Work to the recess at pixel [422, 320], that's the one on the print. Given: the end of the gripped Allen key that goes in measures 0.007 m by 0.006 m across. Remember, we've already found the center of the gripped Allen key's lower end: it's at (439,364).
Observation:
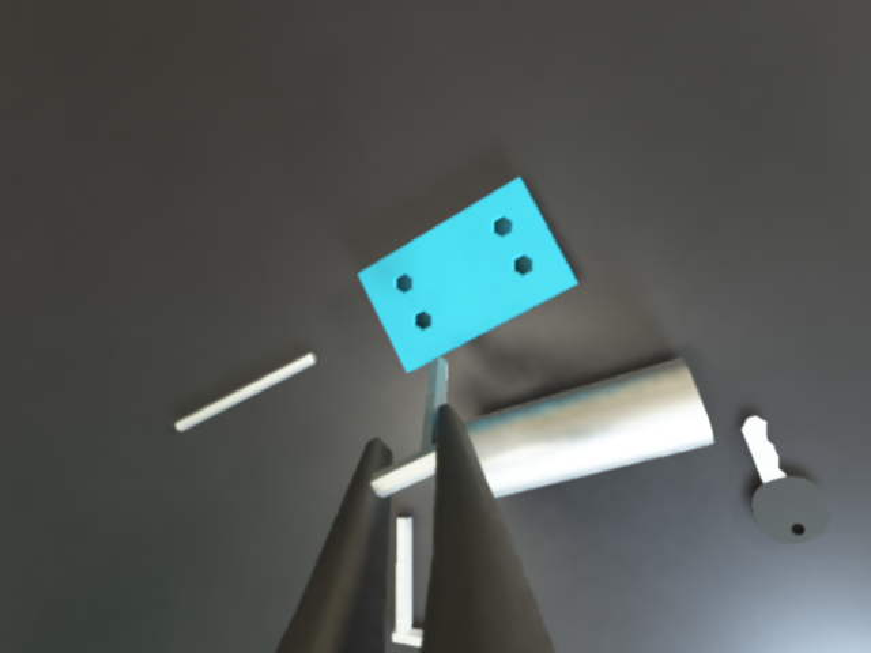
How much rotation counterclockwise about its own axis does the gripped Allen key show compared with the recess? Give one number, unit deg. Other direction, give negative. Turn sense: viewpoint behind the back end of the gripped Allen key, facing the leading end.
0

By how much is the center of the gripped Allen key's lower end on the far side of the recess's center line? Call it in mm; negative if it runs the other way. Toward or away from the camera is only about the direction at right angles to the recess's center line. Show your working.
Leading end at (439,364), recess at (422,320)
Gap along the axis ≈ 22.1 mm
Pushed straight in, it lands at (455,358)
Its miss has a component of 23.6 px closer to the camera
Scale that way ≈ 2.5 px/mm
Offset = 23.6 / 2.5 = 9.4 mm
Answer: -9.4

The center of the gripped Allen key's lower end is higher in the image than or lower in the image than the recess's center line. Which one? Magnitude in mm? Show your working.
Leading end at (439,364), recess at (422,320)
Gap along the axis ≈ 22.1 mm
Pushed straight in, it lands at (455,358)
Its miss has a component of 45.0 px down in the image
Scale that way ≈ 2.61 px/mm
Offset = 45.0 / 2.61 = 17.2 mm
Answer: 17.2 mm lower

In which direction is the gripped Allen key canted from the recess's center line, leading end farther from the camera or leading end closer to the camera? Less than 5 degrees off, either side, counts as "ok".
Farther
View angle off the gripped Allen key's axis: 31 degrees
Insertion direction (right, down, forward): [0.29, -0.04, 0.96]
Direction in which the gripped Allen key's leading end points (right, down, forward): [0.05, -0.45, 0.89]
